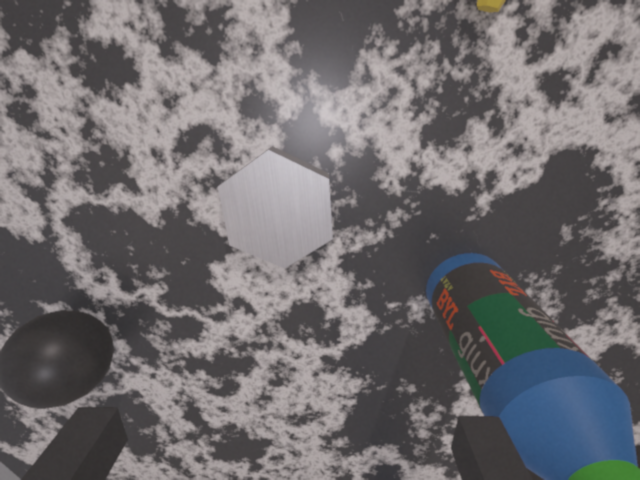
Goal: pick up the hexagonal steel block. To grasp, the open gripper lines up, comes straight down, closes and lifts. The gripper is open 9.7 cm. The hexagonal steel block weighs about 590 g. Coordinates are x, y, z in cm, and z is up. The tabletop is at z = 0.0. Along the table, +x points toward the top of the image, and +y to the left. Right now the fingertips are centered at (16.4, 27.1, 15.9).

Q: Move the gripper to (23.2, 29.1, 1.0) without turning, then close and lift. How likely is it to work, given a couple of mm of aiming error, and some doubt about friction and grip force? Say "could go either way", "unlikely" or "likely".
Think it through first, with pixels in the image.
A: Open fingertips: (200, 130) and (356, 131)
Their height above the table: 1.0 cm
Way in: clear.
Between the pads: nothing. They close 0.4 cm to the side of it.
Answer: unlikely

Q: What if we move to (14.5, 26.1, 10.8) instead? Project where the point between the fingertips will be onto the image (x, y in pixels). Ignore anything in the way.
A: (323, 353)

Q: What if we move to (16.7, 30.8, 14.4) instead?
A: (181, 376)
